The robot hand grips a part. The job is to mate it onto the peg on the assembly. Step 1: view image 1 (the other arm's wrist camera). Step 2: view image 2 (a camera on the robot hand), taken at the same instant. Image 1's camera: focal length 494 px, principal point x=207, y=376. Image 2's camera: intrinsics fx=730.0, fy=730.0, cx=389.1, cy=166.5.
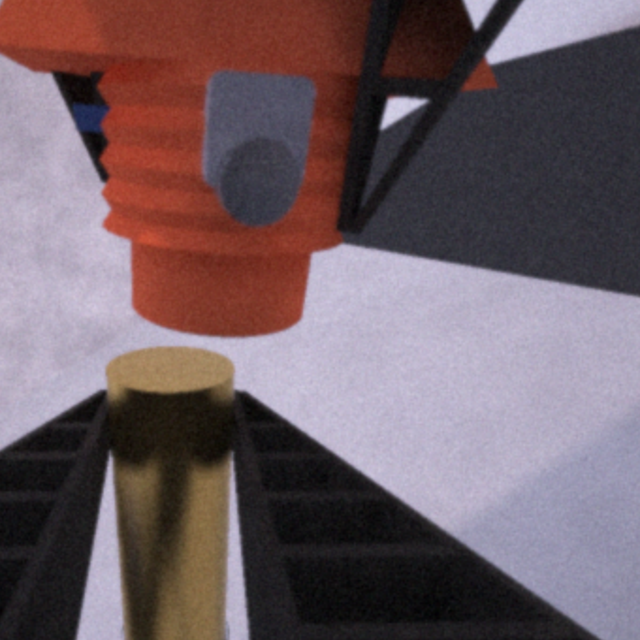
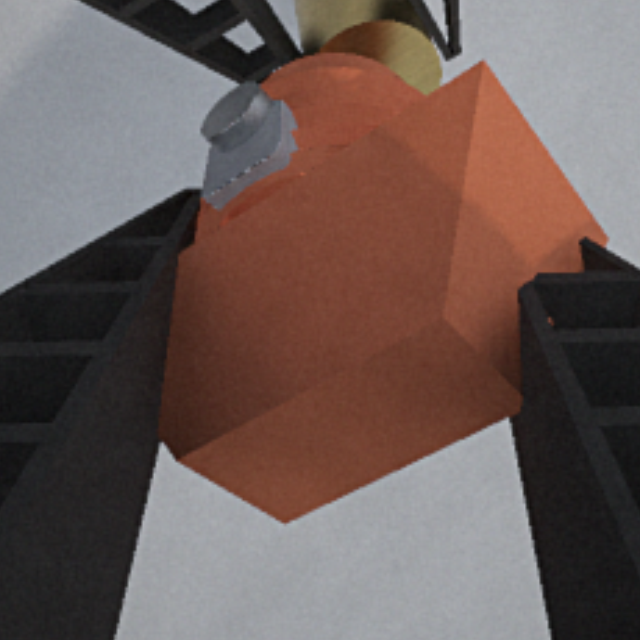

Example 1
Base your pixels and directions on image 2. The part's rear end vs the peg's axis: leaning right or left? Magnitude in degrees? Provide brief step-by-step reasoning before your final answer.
Leading end at x=334, y=132
50 mm back along its center line: x=352, y=397
If it were straight, that would be at x=389, y=407
The difference has a component of 32.3 px left
At about 9.6 px/mm, that's 32.3 / 9.6 = 3.4 mm
Its rear end leans asin(3.4 / 50) = 4° that way, so its leading end points right
Answer: Left, 4 degrees
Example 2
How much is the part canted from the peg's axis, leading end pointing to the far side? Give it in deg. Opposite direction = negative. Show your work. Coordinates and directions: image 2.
Leading end at x=334, y=132
50 mm back along its center line: x=352, y=397
If it were straight, that would be at x=389, y=407
The difference has a component of 16.9 px to the near side
At about 5.48 px/mm, that's 16.9 / 5.48 = 3.1 mm
Its rear end leans asin(3.1 / 50) = 4° that way, so its leading end points to the far side
Answer: 4
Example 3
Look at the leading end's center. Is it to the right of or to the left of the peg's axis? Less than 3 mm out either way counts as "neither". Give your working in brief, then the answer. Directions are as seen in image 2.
Leading end at x=334, y=132, peg at x=375, y=82
Gap along the axis ≈ 12.0 mm
Pushed straight on, it lands at x=326, y=91
Its miss has a component of 50.6 px left
Scale that way ≈ 5.85 px/mm
Offset = 50.6 / 5.85 = 8.6 mm
Answer: Left
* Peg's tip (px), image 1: x=170, y=366
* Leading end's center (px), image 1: x=217, y=306
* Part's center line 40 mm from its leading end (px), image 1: x=237, y=14
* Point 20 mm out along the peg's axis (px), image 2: x=397, y=152
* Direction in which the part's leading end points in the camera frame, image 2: [-0.10, -0.59, 0.80]
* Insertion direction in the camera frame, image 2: [-0.17, -0.62, 0.77]
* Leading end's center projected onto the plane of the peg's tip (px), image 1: x=215, y=372
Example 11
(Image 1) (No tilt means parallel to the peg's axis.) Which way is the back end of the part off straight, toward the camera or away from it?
Toward the camera, by 5°.
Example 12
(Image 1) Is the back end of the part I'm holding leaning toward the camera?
Yes.
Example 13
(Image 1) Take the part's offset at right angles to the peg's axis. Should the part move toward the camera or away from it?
away
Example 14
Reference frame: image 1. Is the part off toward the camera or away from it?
toward
